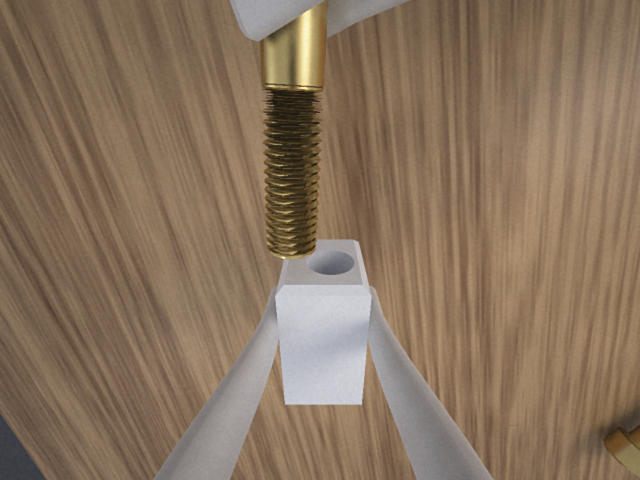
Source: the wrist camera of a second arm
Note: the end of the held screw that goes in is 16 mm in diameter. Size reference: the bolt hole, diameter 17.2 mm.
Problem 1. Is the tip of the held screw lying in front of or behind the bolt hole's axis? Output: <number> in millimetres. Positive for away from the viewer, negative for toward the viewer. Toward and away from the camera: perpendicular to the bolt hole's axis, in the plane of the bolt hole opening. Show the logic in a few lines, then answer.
Tip at (291,247), bolt hole at (330,261)
Gap along the axis ≈ 9.9 mm
Pushed straight in, it lands at (293,273)
Its miss has a component of 11.3 px toward the viewer
Scale that way ≈ 1.53 px/mm
Offset = 11.3 / 1.53 = 7.4 mm
Answer: -7.4
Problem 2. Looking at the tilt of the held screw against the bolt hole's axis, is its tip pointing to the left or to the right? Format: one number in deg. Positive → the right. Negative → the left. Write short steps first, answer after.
Tip at (291,247)
50 mm back along its center line: (293,66)
If it were straight, that would be at (281,66)
The difference has a component of 11.3 px to the right
At about 4.14 px/mm, that's 11.3 / 4.14 = 2.7 mm
Its rear end leans asin(2.7 / 50) = 3° that way, so its tip points to the left
Answer: -3
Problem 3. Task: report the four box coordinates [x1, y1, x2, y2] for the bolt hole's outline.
[306, 250, 354, 274]
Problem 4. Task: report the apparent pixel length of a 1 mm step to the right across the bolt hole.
2.8
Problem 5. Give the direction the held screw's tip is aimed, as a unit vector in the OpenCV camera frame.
[-0.06, 0.89, 0.46]
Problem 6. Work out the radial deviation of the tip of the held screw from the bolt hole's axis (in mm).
15.0 mm
